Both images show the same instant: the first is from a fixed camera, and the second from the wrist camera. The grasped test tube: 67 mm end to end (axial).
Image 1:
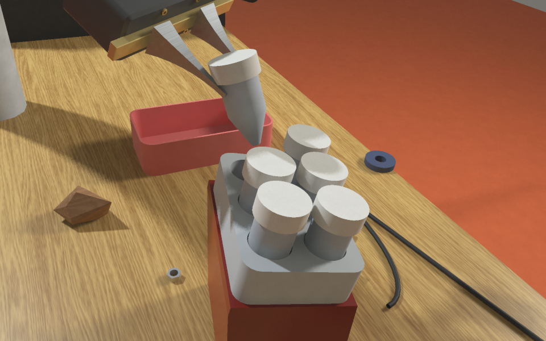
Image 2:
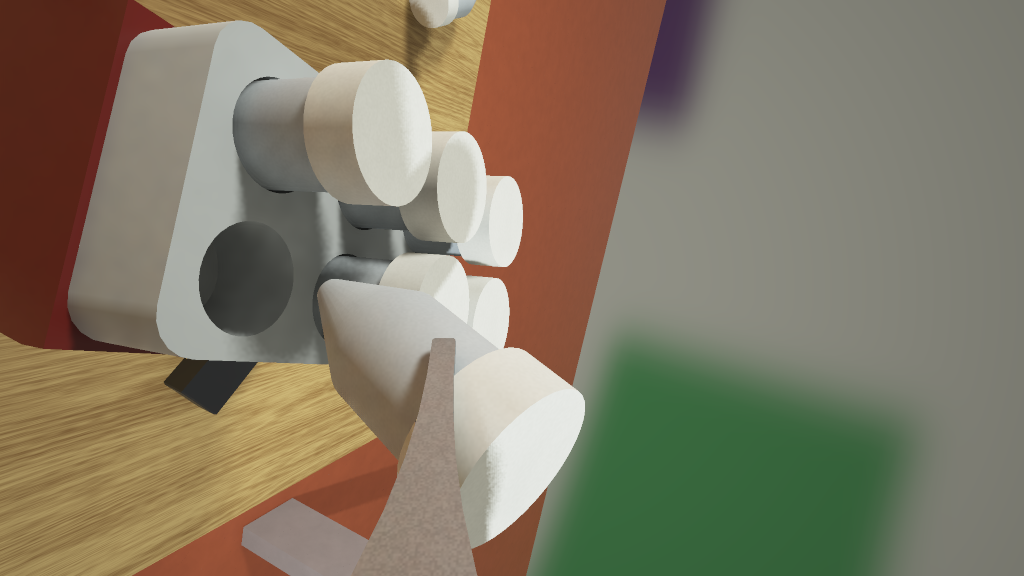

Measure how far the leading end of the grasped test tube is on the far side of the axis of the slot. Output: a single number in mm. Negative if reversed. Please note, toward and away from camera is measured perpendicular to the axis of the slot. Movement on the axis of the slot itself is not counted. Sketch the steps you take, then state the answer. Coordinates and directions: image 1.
Image 1: tip at (255, 143), slot at (249, 170)
Image 2: tip at (330, 291), slot at (250, 279)
Let g be the gap along the axis, d the offset away from image 1's camera, and s the offset to the right in image 1
s ≈ -0.6 mm
In image 1 it looks 21.1 mm out along the axis: 0.83 g + 0.55 d = 21.1
In image 2 it looks 18.0 mm out along the axis: 0.69 g - 0.67 d + 0.29 s = 18.0
Solving: g = 25.8 mm, d = -0.6 mm
So: -0.6

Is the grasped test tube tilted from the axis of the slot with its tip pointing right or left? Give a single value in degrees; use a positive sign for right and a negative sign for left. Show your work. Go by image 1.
Tip at (255, 143)
50 mm back along its center line: (238, 80)
If it were straight, that would be at (272, 83)
The difference has a component of 33.6 px left
At about 1.43 px/mm, that's 33.6 / 1.43 = 23.5 mm
Its back end leans asin(23.5 / 50) = 28° that way, so its tip points right
So: +28

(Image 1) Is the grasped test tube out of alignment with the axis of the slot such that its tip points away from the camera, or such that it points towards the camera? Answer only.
Towards

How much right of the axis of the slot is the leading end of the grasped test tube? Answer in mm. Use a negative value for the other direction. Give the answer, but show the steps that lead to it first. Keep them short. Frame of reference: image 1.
Tip at (255, 143), slot at (249, 170)
Gap along the axis ≈ 25.8 mm
Pushed straight in, it lands at (248, 171)
Its miss has a component of 0.8 px left
Scale that way ≈ 1.27 px/mm
Offset = 0.8 / 1.27 = 0.6 mm
So: -0.6
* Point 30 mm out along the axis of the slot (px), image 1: (258, 138)
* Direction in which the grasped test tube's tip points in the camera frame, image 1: [0.23, 0.86, 0.46]
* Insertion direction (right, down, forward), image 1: [-0.25, 0.80, 0.54]
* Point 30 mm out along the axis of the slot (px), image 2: (344, 289)
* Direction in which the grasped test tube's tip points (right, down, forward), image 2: [-0.69, -0.47, 0.54]
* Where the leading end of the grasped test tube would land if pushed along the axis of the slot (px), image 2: (251, 282)

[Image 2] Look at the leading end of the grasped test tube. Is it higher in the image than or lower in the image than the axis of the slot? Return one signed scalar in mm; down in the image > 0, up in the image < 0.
+0.9

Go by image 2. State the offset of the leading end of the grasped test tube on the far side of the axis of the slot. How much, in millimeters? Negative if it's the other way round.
+0.4

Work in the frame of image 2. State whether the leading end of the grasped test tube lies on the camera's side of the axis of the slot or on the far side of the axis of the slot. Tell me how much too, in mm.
Far side, 0.4 mm
